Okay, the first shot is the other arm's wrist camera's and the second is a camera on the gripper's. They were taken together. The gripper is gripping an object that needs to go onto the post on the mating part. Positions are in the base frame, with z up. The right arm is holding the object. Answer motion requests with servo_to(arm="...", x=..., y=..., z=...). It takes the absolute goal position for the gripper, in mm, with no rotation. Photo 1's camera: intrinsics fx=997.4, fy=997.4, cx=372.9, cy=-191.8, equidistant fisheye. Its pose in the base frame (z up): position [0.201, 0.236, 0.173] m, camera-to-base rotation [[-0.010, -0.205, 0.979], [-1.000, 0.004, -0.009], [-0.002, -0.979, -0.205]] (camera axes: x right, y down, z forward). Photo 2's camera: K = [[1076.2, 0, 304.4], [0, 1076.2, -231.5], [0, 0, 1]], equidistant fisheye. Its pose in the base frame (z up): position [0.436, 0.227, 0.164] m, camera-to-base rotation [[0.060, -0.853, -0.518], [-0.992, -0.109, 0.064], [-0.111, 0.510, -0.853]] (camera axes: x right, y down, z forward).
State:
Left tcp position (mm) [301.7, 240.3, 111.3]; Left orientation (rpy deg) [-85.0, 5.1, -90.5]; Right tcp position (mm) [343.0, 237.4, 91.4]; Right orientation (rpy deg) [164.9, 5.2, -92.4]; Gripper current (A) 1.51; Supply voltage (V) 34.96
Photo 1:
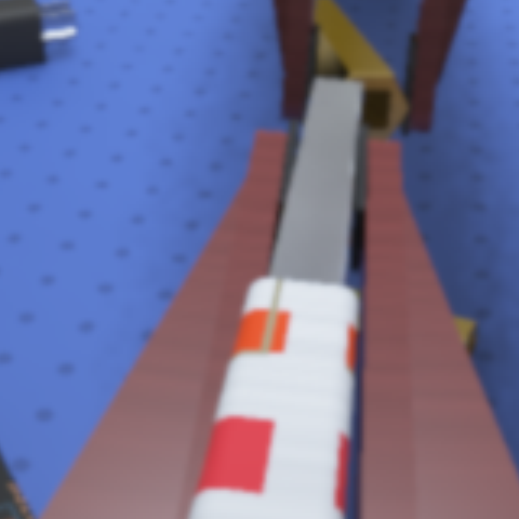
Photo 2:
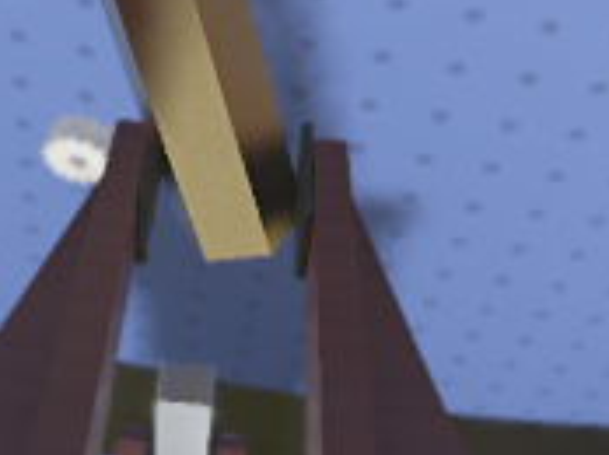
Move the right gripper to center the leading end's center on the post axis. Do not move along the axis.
servo_to(arm="right", x=344.4, y=241.2, z=100.4)
